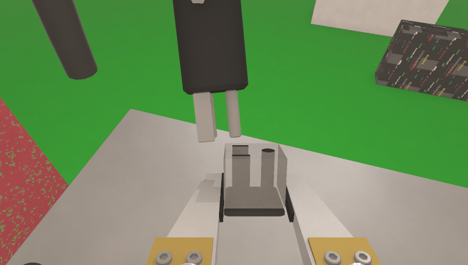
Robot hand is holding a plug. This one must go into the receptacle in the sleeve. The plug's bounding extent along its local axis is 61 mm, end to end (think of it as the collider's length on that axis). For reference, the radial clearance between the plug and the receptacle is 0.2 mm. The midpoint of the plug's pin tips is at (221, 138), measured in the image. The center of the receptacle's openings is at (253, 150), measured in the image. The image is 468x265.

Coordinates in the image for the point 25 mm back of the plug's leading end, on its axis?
(214, 75)

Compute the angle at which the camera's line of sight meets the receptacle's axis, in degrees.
73

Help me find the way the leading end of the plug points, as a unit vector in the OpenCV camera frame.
[0.10, 0.99, 0.10]

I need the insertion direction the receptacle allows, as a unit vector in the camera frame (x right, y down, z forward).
[0.00, 0.97, 0.23]

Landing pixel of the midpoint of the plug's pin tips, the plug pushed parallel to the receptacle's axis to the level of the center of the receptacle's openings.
(221, 149)

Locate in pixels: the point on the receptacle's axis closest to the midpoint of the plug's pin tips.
(253, 139)

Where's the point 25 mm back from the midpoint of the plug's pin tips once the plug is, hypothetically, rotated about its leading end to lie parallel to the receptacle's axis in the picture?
(220, 74)

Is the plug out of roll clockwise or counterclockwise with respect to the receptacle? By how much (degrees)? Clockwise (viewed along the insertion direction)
0°

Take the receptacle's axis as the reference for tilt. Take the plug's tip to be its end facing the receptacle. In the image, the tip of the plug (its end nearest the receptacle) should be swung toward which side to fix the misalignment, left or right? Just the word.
left

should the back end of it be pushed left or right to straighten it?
right

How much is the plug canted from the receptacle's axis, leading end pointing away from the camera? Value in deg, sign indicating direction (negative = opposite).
-7

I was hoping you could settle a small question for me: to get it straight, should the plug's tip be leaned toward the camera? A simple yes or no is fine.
No
